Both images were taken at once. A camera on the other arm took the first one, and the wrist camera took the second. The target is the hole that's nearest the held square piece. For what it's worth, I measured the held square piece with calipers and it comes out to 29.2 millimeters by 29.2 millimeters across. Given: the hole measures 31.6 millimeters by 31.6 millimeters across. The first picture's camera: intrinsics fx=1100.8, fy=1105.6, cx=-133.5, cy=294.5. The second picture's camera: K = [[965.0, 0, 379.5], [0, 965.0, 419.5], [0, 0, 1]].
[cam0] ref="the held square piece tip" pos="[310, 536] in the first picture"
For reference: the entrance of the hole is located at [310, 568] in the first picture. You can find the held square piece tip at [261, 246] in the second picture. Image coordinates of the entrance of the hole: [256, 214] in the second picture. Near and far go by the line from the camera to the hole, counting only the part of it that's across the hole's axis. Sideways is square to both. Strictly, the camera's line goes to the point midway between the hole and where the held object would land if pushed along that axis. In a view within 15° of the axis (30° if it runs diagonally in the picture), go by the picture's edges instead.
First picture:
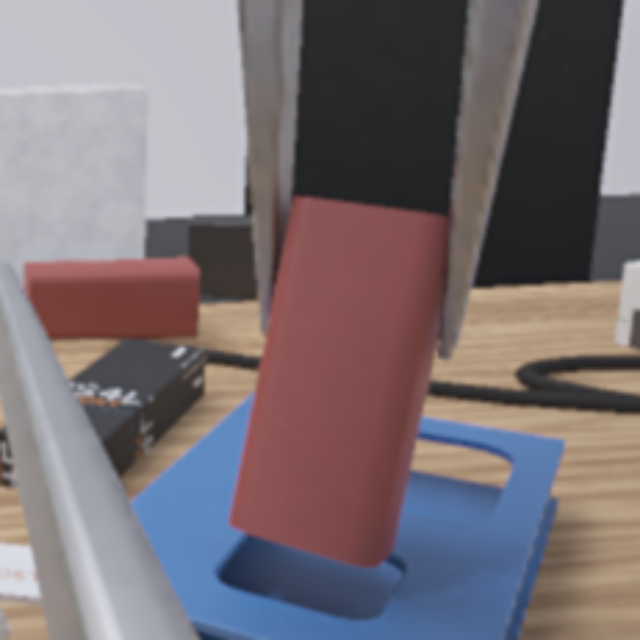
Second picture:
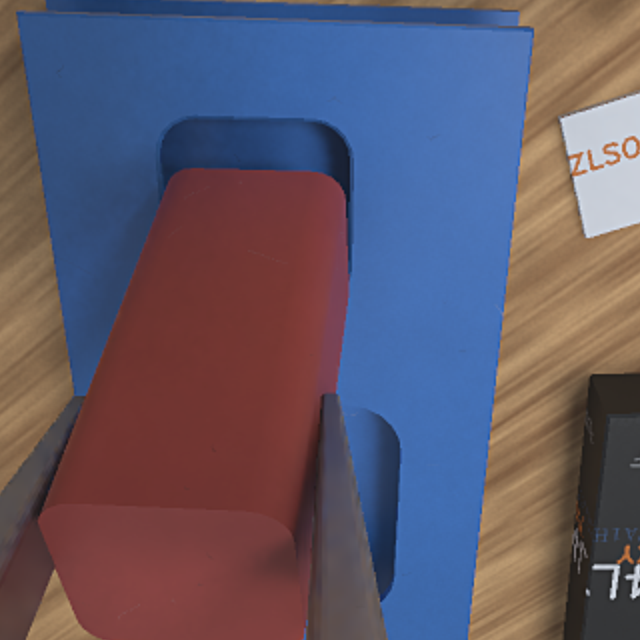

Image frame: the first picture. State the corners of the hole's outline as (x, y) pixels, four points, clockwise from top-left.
[257, 521], [410, 557], [374, 625], [207, 580]
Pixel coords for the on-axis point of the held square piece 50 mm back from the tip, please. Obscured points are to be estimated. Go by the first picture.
[360, 299]
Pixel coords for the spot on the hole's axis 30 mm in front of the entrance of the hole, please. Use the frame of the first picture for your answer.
[319, 431]
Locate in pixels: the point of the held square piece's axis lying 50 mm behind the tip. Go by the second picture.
[206, 470]
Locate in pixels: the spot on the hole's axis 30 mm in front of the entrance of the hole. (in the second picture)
[238, 285]
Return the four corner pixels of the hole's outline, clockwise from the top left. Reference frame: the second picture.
[155, 118], [350, 123], [347, 301], [171, 297]
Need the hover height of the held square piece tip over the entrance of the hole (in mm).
6 mm
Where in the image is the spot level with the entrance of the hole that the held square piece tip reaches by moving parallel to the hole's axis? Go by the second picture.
[264, 234]
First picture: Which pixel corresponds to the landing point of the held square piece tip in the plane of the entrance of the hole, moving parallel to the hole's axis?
[309, 560]
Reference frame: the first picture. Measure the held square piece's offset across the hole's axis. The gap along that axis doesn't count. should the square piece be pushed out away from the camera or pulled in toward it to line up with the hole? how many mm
pulled in toward the camera, 4 mm
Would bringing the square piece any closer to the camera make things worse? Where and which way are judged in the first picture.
No
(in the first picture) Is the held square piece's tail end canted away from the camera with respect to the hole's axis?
yes
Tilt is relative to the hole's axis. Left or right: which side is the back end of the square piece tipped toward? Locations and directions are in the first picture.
Right
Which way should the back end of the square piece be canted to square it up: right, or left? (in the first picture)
It should be canted left.
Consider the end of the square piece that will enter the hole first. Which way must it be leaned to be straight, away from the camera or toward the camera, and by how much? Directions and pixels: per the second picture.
Away from the camera, 15°
